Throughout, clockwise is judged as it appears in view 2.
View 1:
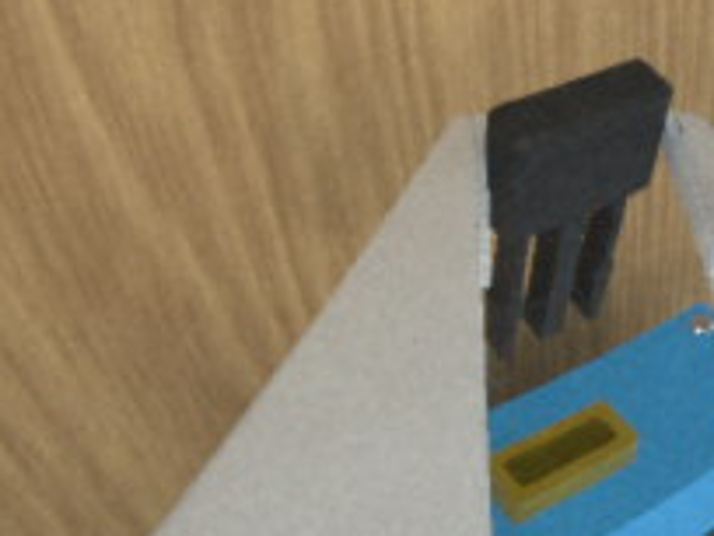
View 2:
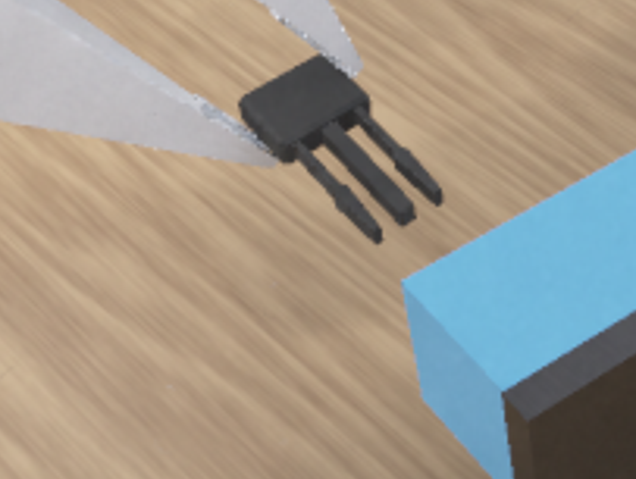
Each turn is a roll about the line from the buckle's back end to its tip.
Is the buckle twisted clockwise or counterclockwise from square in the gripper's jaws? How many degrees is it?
Clockwise, 27.7 degrees

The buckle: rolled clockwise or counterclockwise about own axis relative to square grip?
Clockwise
